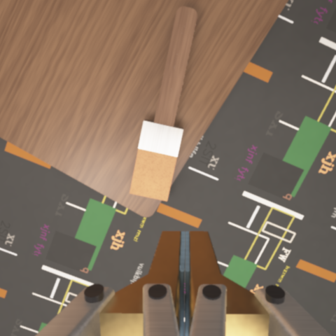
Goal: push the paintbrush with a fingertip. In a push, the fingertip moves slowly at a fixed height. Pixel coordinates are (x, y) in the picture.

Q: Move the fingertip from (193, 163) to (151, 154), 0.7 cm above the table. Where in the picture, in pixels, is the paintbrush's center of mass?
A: (164, 121)

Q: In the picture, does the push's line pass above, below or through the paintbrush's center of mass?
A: Below it

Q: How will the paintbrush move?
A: It slides, and turns clockwise by about 20° (seen from above).
